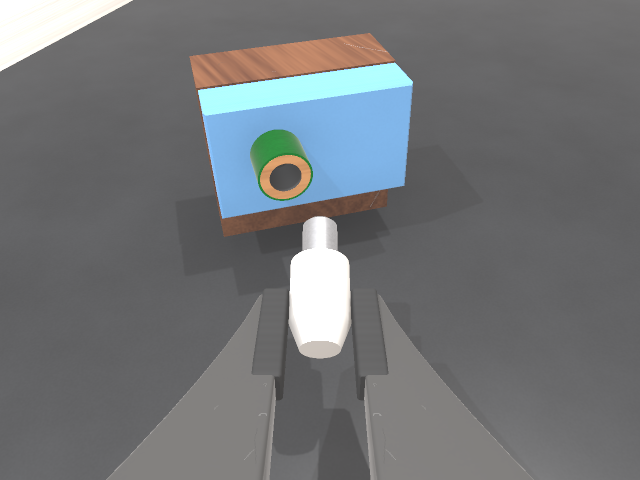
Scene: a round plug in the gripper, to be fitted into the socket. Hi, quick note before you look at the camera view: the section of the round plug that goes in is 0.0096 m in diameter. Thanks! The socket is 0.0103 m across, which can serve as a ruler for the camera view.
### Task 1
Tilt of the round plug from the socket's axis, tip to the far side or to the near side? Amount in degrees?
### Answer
10° to the near side

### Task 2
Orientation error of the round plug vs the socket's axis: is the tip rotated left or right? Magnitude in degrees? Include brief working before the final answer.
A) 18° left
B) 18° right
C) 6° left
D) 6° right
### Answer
Tip at (319, 223)
30 mm back along its center line: (319, 318)
If it were straight, that would be at (351, 297)
The difference has a component of 37.3 px left
At about 4.08 px/mm, that's 37.3 / 4.08 = 9.1 mm
Its rear end leans asin(9.1 / 30) = 18° that way, so its tip points right
Answer: B

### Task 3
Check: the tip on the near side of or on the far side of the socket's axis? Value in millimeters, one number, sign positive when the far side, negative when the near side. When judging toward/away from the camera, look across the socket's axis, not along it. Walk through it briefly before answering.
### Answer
Tip at (319, 223), socket at (285, 177)
Gap along the axis ≈ 24.2 mm
Pushed straight in, it lands at (300, 177)
Its miss has a component of 5.1 px to the far side
Scale that way ≈ 2.64 px/mm
Offset = 5.1 / 2.64 = 1.9 mm
Answer: 1.9
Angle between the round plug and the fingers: 23°
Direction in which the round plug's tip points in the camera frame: [0.00, -0.81, 0.59]
